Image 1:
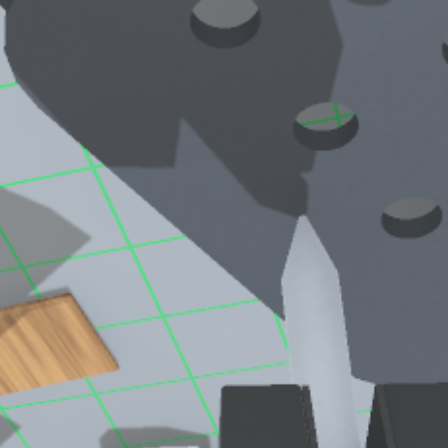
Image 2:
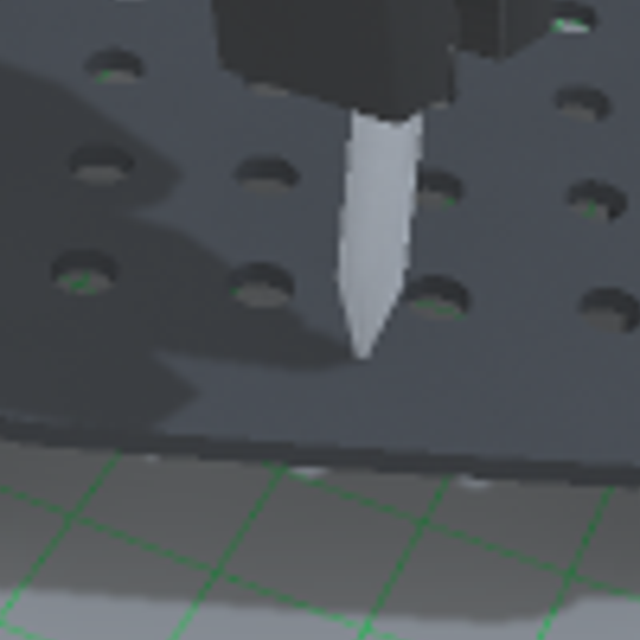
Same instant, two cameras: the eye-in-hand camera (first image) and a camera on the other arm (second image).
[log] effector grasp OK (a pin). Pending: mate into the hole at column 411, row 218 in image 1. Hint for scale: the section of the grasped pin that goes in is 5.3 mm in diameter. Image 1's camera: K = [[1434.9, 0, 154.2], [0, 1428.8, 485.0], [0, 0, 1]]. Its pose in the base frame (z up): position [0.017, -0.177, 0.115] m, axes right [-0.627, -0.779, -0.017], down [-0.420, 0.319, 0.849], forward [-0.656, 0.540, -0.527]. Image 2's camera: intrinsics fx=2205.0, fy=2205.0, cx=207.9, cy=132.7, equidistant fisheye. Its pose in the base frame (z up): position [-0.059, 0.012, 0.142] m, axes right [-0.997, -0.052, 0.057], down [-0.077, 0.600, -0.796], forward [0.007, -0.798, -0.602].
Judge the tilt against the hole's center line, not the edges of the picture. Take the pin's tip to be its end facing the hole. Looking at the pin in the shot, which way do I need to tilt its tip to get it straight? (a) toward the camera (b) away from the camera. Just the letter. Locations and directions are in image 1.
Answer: a

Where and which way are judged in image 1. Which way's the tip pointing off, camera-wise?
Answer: Away from the camera.

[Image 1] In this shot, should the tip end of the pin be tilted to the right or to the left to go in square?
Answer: It should be tilted to the right.

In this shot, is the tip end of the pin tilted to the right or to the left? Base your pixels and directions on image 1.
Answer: It's tilted to the left.
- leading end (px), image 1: (302, 218)
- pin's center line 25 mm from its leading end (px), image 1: (326, 424)
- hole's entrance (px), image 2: (437, 297)
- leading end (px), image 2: (361, 355)
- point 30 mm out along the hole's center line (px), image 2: (484, 4)
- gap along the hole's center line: 0.2 mm
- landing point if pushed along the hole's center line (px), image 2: (361, 357)
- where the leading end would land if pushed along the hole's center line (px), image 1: (302, 217)

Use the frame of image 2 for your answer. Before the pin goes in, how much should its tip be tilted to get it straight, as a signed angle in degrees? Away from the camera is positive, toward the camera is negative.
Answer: +4°

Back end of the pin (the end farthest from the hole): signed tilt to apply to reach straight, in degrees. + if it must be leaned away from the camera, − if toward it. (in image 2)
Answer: -4°
